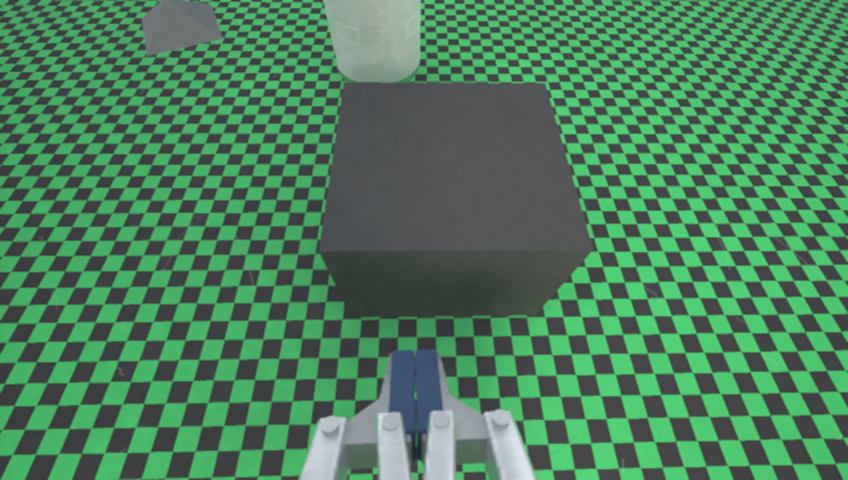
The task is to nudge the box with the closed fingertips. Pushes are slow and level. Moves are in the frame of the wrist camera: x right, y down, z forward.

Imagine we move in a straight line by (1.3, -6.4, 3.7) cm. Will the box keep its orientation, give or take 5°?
Yes.

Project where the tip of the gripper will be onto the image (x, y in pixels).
(446, 187)

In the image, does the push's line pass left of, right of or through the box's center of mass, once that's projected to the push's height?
Through it
